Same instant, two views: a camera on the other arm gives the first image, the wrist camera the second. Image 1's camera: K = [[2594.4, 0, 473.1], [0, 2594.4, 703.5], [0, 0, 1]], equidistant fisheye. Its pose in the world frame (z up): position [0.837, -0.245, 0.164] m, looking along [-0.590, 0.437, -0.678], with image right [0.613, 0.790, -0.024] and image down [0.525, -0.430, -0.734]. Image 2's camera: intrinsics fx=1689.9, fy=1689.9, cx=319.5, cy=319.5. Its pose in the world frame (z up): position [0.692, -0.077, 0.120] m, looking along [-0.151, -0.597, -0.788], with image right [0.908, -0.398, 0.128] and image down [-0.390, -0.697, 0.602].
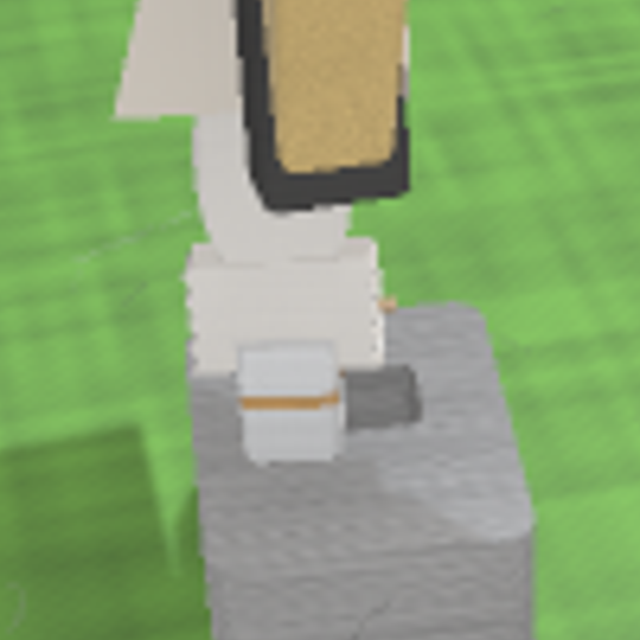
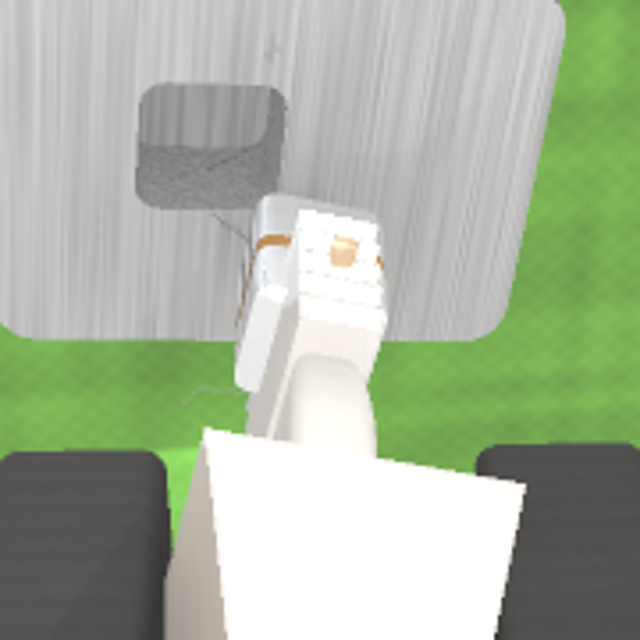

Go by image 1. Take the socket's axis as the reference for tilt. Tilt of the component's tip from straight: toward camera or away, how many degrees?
Toward, 7°
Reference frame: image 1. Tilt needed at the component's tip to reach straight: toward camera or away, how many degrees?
Away, 7°
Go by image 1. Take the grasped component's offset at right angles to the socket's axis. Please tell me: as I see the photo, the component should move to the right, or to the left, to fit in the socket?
To the right
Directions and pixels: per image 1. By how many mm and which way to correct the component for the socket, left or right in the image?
6.8 mm right
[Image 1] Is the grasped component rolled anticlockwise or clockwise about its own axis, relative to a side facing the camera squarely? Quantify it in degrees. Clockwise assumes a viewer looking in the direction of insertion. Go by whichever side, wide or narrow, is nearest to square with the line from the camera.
Can't tell exactly from this view: somewhere between 30° clockwise and 2° clockwise. A closer look or another angle would help.
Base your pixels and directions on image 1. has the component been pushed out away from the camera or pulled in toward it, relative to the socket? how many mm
pulled in toward the camera, 7.7 mm
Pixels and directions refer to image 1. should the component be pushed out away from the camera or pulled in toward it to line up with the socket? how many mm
pushed out away from the camera, 7.7 mm
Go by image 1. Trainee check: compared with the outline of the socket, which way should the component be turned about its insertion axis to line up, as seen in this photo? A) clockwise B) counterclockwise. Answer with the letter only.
B
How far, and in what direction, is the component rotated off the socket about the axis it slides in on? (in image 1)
7 degrees clockwise
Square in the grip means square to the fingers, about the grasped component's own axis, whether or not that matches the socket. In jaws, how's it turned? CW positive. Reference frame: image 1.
+14°
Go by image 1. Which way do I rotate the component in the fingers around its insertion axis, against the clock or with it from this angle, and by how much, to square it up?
Against the clock, 14°
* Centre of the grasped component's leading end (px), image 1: [295, 438]
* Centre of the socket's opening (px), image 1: [366, 398]
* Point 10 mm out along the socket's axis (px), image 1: [361, 309]
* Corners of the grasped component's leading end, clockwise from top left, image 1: [253, 417], [343, 413], [339, 459], [247, 463]
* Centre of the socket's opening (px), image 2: [210, 148]
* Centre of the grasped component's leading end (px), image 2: [309, 250]
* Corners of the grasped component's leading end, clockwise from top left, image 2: [264, 190], [380, 213], [351, 307], [239, 286]
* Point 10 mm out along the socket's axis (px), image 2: [222, 230]
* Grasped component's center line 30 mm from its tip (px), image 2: [311, 547]
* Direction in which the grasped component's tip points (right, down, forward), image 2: [-0.01, -0.59, 0.80]
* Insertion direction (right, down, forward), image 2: [-0.13, -0.60, 0.79]
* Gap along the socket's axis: 1.7 mm
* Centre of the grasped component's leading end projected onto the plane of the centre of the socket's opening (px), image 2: [306, 237]
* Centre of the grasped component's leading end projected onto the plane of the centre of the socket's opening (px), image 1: [297, 452]
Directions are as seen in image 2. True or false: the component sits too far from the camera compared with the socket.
True
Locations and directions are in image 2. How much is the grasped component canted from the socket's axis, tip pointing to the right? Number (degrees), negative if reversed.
7
